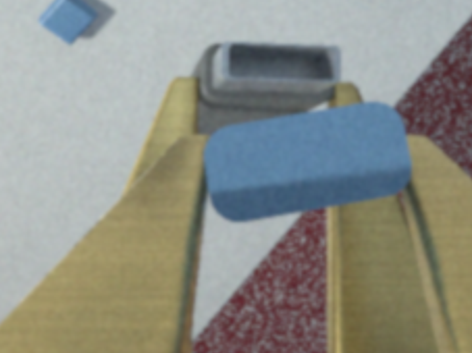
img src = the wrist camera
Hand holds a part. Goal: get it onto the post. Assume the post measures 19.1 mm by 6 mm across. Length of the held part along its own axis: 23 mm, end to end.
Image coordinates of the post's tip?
(282, 62)
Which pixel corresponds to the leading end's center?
(301, 171)
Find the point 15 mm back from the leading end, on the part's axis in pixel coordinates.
(305, 164)
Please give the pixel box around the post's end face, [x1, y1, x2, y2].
[221, 40, 341, 83]
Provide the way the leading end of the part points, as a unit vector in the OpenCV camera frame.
[-0.02, 0.24, 0.97]
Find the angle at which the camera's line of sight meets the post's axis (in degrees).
15.0
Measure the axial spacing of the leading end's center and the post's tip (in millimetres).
4.0
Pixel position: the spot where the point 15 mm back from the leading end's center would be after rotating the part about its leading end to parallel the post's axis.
(326, 165)
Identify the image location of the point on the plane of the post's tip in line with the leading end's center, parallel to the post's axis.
(295, 172)
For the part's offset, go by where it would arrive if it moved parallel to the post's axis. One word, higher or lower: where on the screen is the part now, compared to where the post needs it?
lower
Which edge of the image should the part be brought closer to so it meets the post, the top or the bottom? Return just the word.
top
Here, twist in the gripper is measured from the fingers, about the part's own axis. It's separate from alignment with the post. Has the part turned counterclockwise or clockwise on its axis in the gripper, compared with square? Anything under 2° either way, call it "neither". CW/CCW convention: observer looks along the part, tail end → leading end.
Counterclockwise
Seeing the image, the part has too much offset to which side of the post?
The right
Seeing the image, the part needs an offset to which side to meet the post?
The left
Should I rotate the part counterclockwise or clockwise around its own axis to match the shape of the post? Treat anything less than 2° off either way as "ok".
Clockwise
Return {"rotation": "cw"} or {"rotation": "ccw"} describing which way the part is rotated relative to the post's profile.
{"rotation": "ccw"}
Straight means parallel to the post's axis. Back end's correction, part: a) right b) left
a
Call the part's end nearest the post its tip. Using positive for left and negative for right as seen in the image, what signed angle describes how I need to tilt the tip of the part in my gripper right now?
10.5°
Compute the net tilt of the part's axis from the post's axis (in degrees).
10.5
